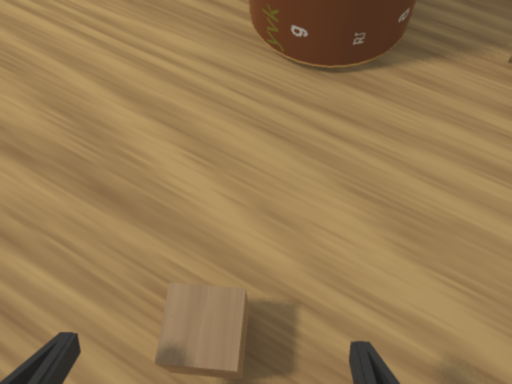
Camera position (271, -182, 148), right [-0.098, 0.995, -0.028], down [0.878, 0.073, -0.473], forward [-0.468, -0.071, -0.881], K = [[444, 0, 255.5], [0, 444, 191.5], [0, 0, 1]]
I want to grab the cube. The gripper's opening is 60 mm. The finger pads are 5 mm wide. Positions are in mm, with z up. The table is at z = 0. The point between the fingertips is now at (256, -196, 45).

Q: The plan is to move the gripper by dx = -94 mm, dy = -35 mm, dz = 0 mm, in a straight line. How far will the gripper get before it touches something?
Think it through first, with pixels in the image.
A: Path of the gripper's tip: (212, 346) to (149, 36)
Height above the table: 45 mm to 45 mm
Nothing is in the way.
Answer: All the way
